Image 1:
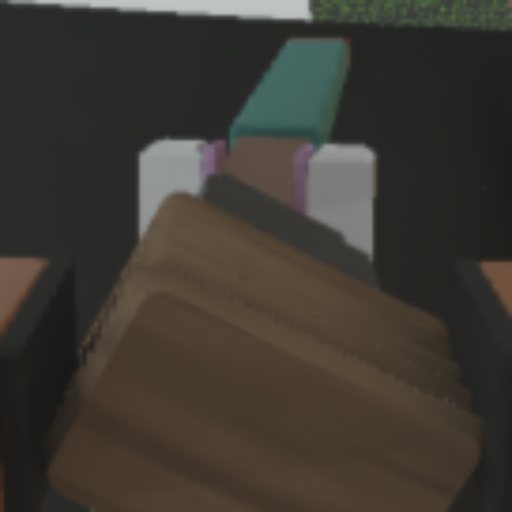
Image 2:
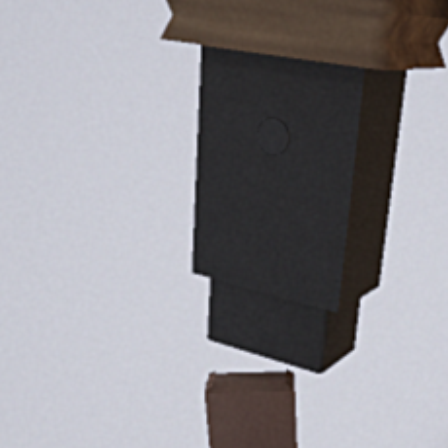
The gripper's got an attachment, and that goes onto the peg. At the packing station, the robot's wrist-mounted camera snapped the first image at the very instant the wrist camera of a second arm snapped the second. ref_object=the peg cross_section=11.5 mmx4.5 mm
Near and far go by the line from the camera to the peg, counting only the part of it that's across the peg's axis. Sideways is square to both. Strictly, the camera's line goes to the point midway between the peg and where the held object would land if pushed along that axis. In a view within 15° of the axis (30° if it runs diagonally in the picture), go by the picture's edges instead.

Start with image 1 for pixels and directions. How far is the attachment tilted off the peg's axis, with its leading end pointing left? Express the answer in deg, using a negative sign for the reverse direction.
5

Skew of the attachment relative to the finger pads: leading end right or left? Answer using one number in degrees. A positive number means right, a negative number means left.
0

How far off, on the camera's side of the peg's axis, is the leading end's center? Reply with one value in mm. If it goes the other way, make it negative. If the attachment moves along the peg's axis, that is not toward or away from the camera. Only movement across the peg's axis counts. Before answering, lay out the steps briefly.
Image 1: leading end at [264, 238], peg at [233, 238]
Image 2: leading end at [281, 345], peg at [249, 375]
Let g be the gap along the axis, d the offset away from image 1's camera, and s the offset to the right in image 1
s ≈ 3.3 mm
In image 1 it looks -1.5 mm out along the axis: 0.35 g + 0.94 d - 0.03 s = -1.5
In image 2 it looks 3.7 mm out along the axis: 0.88 g - 0.42 d - 0.21 s = 3.7
Solving: g = 3.6 mm, d = -2.8 mm
Answer: 2.8

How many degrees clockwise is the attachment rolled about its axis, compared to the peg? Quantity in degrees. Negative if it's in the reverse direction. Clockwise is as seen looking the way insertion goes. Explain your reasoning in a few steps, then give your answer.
Across its leading end, its midline runs from [201, 205] to [326, 270]
Matched to the peg, that would run from [192, 237] to [335, 238]
So it's rolled about 28° clockwise
Answer: 28

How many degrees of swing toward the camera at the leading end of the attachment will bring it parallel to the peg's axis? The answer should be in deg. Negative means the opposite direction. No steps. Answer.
5

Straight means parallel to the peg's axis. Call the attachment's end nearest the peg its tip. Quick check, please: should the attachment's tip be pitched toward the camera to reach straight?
Yes

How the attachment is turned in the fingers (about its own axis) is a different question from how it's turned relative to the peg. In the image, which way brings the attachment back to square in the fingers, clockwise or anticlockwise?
anticlockwise

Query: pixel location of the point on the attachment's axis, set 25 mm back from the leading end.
[263, 307]

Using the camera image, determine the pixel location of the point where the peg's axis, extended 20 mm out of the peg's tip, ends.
[206, 297]

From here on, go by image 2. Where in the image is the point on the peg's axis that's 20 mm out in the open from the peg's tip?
[240, 227]

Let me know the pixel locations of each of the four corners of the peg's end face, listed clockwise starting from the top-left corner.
[208, 369], [293, 367], [292, 382], [204, 384]

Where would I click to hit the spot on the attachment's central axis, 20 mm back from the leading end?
[294, 193]

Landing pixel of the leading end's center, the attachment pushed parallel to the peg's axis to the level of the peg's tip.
[282, 369]

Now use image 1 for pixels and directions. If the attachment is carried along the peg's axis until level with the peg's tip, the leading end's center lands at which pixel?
[267, 229]
